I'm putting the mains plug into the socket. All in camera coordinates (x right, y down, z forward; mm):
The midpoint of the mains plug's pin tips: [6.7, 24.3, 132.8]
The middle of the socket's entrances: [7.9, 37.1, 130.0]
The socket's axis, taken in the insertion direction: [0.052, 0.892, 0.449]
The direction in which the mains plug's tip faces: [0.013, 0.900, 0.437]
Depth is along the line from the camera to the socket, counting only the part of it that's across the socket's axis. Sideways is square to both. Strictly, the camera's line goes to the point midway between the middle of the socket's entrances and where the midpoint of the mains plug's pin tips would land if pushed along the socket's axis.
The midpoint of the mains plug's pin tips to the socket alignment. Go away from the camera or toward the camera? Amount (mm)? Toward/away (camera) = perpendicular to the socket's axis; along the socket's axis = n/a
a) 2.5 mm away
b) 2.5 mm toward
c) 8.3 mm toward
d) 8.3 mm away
c
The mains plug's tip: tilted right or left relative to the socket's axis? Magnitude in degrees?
left, 2 degrees
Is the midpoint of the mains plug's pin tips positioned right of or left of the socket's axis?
left
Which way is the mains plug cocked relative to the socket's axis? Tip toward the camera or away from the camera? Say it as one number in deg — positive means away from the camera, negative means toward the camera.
-1
